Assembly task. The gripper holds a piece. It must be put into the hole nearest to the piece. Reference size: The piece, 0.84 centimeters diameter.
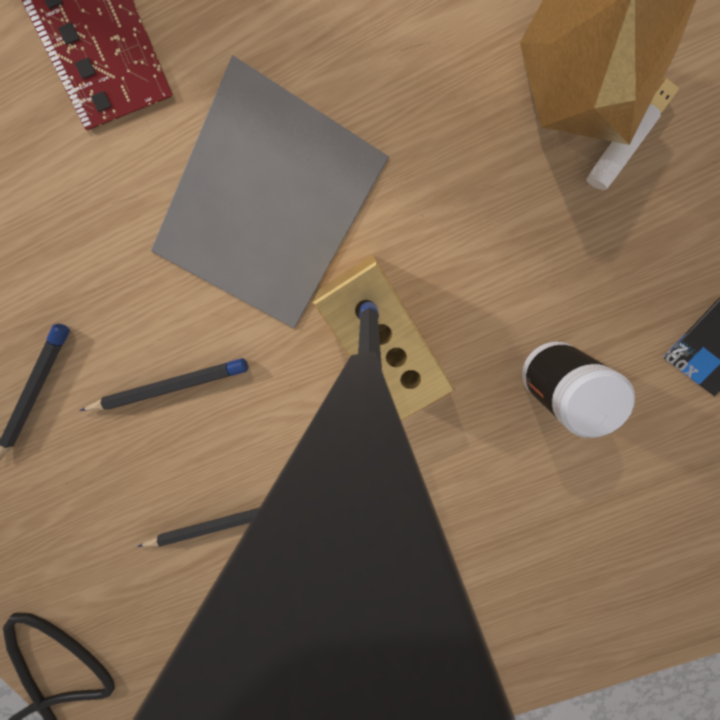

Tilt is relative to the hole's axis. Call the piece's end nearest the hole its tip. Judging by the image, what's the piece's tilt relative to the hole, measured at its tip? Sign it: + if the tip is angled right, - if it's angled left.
2°
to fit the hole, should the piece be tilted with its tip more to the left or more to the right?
left
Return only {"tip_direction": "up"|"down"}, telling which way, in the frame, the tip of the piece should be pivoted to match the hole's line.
{"tip_direction": "down"}
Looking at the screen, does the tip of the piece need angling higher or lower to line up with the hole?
Lower
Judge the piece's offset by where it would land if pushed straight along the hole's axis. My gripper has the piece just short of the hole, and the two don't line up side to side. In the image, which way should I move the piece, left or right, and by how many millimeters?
Left, 1.4 mm
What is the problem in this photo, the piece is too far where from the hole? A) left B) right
B
